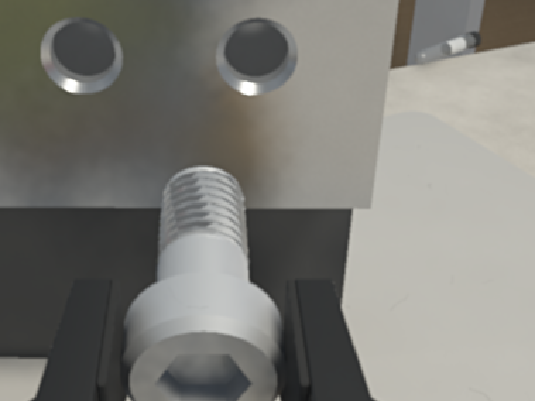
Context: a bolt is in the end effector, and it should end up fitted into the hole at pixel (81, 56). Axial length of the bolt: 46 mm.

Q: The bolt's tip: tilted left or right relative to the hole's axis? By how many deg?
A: Left, 1°
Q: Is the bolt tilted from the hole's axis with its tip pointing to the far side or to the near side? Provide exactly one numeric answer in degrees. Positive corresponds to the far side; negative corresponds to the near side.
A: -3
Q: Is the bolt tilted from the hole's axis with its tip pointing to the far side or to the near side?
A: Near side
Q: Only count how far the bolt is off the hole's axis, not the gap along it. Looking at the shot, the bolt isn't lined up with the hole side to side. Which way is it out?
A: Right
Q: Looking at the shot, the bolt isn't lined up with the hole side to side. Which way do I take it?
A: Left
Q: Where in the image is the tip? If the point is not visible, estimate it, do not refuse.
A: (202, 198)
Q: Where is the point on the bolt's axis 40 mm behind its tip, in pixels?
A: (203, 352)
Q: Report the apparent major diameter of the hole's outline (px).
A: 67 px
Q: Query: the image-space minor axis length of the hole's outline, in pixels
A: 60 px
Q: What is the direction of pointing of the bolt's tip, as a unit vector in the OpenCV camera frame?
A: [0.00, -0.58, 0.81]
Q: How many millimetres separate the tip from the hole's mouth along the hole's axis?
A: 64.4 mm
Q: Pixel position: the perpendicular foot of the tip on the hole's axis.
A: (35, 188)
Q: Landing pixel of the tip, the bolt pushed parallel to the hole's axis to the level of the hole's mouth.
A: (205, 64)
